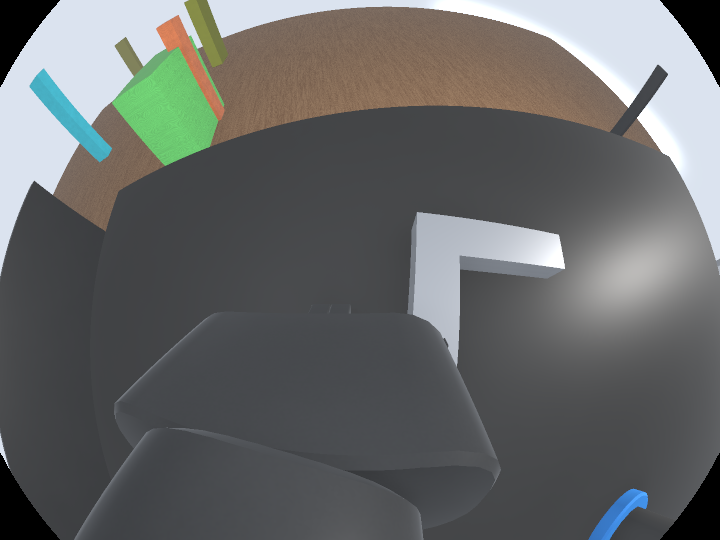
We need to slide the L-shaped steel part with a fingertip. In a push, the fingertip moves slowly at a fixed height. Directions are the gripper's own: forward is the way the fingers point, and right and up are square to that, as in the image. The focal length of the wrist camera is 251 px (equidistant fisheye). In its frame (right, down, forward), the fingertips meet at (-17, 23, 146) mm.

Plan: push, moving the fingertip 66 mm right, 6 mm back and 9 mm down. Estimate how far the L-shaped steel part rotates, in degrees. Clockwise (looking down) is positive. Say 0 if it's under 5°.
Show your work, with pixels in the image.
The push goes from (331, 309) to (444, 323).
In the image, it goes mostly right.
The center of mass is at (468, 286).
The push's line passes below the center of mass.
Pushing right, below the center of mass, turns it counterclockwise.
Answer: -19

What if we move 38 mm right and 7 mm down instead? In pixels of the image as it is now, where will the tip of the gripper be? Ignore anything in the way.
(396, 318)
